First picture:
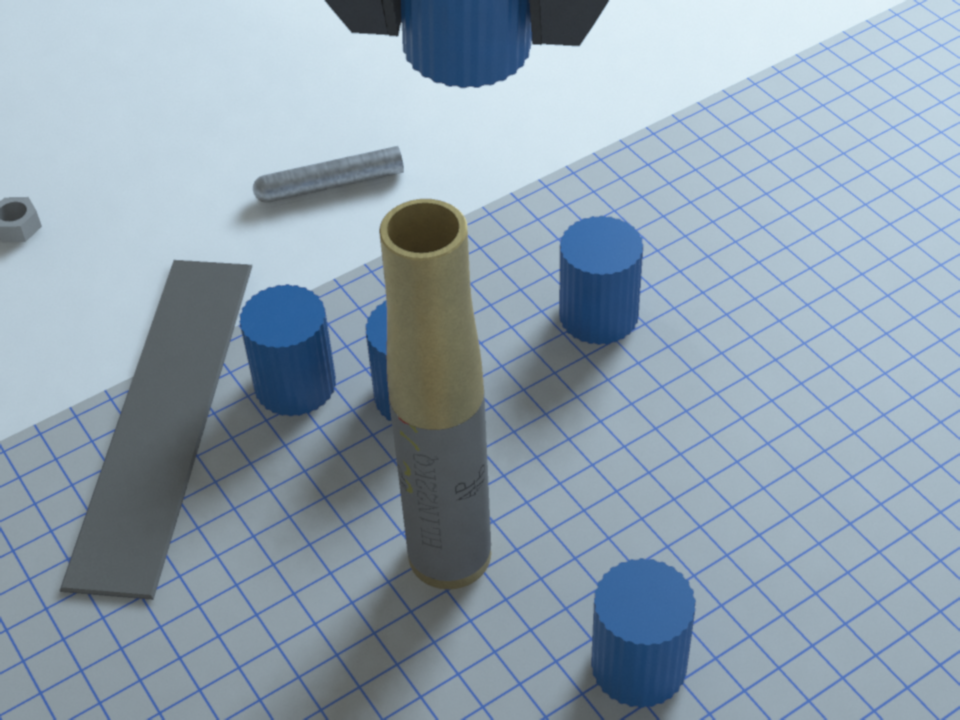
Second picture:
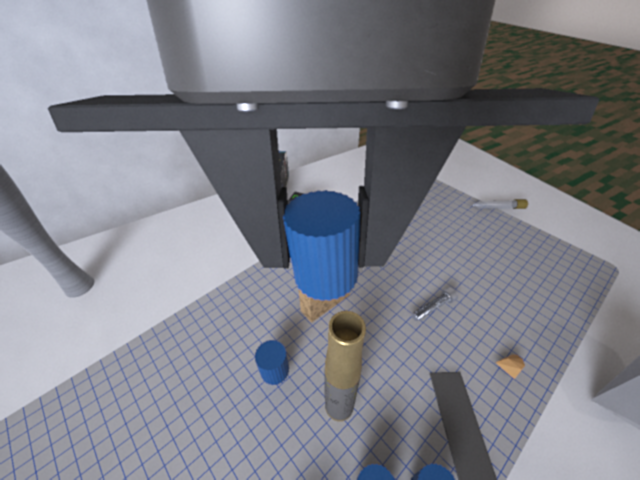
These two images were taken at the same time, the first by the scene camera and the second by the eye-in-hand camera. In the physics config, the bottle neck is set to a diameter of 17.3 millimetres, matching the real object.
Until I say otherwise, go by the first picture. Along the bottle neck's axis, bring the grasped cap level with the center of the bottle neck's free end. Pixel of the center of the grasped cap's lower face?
[474, 220]
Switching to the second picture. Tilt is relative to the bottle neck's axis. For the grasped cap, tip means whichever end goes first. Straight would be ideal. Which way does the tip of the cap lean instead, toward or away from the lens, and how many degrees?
Toward the lens, 2.6°
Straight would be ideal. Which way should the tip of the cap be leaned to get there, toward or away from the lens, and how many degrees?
Away from the lens, 2.6°
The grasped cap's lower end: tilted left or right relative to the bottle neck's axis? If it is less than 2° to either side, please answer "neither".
right
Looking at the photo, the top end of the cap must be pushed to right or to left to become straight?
right
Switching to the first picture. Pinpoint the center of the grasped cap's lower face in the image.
[466, 44]
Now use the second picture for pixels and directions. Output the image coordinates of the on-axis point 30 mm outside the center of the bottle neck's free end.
[350, 288]
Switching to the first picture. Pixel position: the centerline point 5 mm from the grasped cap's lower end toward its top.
[466, 22]
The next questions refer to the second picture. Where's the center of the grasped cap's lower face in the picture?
[326, 274]
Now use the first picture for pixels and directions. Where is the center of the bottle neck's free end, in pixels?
[423, 227]
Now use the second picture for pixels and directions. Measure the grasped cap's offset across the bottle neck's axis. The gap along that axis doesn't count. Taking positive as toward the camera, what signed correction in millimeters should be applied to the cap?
-3.9 mm
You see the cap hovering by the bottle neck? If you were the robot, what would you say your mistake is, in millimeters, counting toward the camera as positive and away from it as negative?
+3.9 mm
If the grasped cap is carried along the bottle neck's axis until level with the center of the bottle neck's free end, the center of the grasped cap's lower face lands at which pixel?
[326, 332]
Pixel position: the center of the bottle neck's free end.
[347, 326]
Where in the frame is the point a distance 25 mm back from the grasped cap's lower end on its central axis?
[321, 219]
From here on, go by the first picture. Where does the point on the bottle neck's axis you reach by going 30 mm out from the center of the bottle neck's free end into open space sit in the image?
[413, 107]
